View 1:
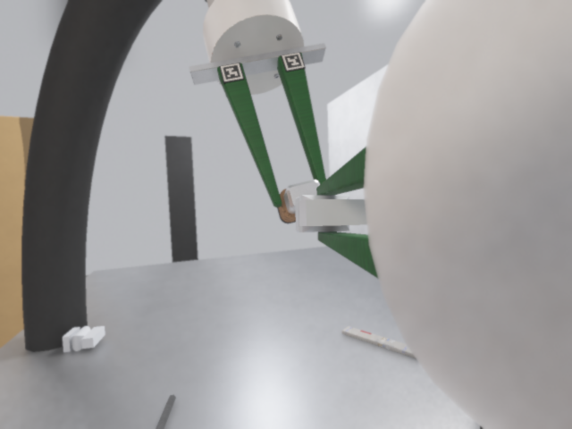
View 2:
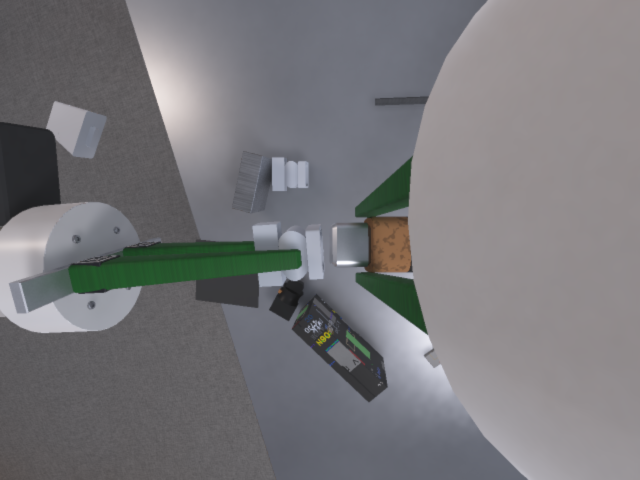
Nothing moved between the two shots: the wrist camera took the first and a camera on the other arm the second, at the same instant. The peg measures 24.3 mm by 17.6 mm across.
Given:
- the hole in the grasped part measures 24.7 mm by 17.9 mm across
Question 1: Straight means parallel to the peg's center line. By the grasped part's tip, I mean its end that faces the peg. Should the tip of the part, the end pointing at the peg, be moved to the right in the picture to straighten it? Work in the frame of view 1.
Yes

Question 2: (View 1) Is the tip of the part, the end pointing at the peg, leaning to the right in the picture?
No

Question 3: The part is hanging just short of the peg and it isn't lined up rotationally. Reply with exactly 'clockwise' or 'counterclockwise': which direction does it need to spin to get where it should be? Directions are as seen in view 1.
counterclockwise

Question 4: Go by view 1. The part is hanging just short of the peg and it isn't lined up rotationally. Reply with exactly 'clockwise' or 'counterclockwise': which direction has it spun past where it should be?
clockwise

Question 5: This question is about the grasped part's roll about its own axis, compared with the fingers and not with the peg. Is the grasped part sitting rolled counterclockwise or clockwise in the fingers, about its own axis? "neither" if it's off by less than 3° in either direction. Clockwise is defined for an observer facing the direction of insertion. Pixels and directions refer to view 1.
neither

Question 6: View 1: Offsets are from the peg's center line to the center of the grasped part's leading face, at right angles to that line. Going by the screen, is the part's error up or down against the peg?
The error is down on the screen.

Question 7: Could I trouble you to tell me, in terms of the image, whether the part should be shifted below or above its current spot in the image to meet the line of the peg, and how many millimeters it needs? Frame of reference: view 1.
Above, 14.7 mm

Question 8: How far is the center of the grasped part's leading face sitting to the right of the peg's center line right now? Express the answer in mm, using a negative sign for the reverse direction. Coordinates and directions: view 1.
6.9

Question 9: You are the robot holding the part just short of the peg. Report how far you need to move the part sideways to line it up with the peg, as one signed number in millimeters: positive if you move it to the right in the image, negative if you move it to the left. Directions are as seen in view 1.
-6.9 mm

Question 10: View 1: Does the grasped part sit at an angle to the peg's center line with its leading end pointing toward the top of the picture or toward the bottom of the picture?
Up

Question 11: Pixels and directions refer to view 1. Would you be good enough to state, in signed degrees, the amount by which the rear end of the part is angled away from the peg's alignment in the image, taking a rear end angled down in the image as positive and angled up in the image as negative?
+9°

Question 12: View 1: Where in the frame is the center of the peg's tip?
[305, 193]

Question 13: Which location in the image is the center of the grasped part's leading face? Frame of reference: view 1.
[317, 214]

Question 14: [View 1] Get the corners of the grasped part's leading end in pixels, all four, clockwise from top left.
[295, 197], [337, 197], [338, 230], [295, 232]

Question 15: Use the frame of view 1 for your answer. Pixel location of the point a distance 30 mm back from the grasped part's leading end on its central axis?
[333, 212]

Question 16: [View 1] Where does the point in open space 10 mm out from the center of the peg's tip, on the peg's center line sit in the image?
[308, 189]

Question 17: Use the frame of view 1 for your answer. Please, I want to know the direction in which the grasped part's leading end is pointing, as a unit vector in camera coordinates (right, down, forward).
[-0.18, 0.02, 0.98]

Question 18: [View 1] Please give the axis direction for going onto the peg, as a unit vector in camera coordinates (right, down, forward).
[-0.08, 0.17, 0.98]

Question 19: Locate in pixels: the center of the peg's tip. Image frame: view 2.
[330, 245]

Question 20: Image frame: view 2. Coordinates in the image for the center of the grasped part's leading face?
[322, 250]

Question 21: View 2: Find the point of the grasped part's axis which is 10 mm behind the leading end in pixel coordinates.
[305, 251]

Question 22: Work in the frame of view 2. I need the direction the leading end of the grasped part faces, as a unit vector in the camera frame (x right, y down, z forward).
[0.99, -0.06, -0.09]

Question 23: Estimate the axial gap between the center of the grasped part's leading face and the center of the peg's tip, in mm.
3.1 mm

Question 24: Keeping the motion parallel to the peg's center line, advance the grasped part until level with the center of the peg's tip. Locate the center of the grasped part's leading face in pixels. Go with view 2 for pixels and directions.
[327, 250]

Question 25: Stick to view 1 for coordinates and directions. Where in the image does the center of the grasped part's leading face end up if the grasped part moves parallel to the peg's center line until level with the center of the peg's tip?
[316, 215]

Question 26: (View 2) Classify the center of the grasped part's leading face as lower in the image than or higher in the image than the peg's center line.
Lower

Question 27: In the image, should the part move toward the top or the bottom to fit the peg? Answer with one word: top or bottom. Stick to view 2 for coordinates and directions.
top

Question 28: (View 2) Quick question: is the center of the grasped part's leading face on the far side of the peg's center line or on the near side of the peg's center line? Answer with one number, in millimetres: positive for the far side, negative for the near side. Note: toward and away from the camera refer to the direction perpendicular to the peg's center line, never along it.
15.9

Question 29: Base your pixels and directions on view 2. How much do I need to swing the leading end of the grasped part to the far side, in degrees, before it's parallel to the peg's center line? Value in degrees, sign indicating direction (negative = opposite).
10

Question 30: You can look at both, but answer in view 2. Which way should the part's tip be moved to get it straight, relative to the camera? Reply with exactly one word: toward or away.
away
